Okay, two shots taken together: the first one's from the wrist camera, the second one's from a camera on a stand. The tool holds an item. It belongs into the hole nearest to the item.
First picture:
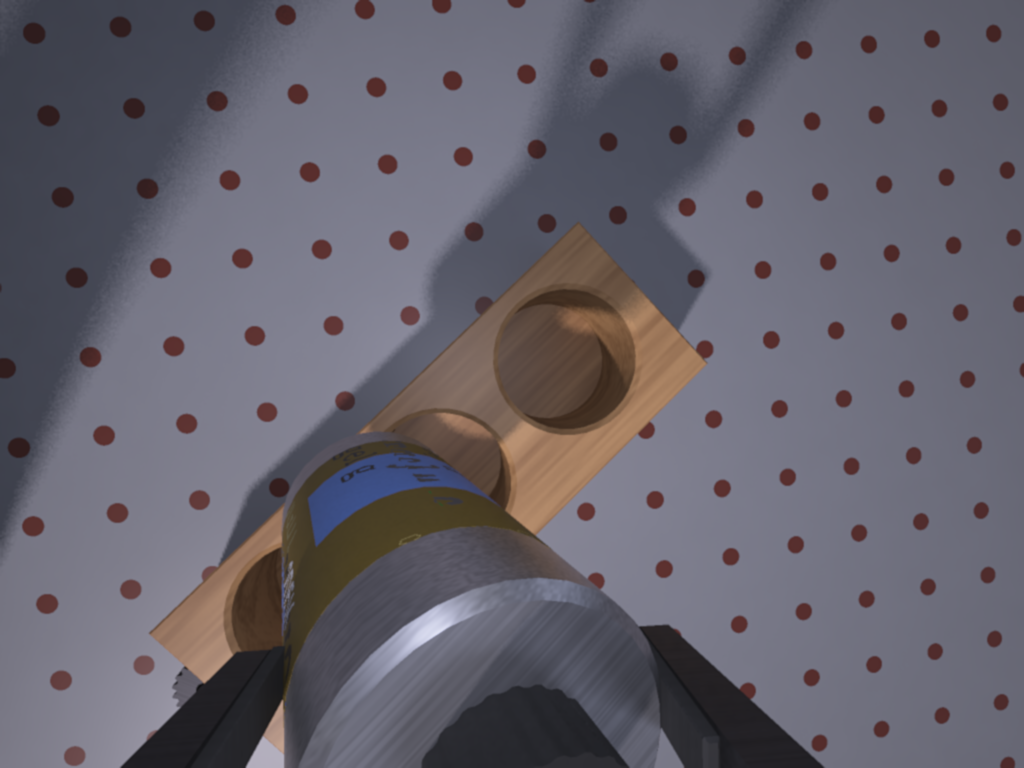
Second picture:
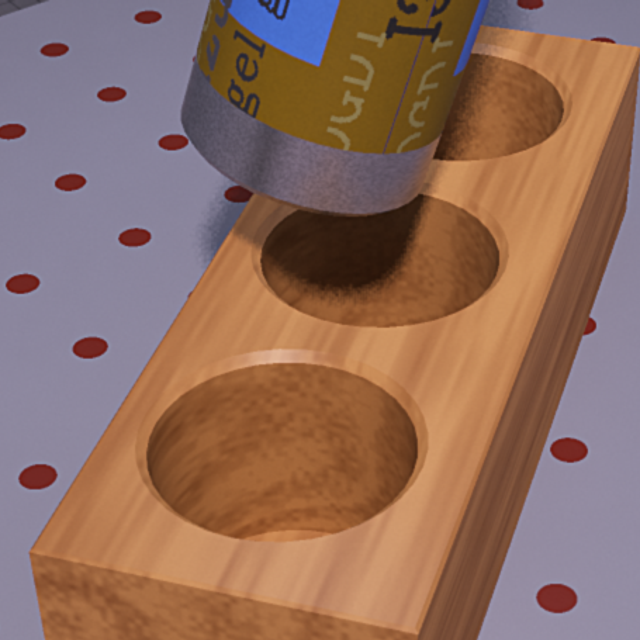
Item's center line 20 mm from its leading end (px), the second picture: (327, 67)
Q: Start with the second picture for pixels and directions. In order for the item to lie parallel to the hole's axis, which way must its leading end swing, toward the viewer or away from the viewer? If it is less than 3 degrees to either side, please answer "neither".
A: Away
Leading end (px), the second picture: (301, 151)
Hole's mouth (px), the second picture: (380, 248)
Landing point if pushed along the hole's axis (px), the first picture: (387, 490)
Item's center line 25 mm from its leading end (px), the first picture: (388, 544)
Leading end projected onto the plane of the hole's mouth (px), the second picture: (306, 277)
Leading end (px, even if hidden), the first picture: (373, 513)
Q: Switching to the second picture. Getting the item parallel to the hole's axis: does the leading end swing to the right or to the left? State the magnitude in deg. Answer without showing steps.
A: Right, 18 degrees
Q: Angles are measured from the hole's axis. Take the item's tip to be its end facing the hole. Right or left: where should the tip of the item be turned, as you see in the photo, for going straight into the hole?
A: right
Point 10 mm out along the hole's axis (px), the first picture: (439, 491)
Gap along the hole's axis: 32.3 mm
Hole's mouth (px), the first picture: (440, 485)
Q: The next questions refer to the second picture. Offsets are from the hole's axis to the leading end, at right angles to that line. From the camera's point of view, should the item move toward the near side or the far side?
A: Toward the far side.
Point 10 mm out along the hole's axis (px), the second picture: (379, 211)
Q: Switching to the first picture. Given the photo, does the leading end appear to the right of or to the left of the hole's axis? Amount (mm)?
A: Left, 19.4 mm
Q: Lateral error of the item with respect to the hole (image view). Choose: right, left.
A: Left
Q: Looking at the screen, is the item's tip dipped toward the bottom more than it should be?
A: No
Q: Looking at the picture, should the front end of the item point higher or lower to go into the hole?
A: lower
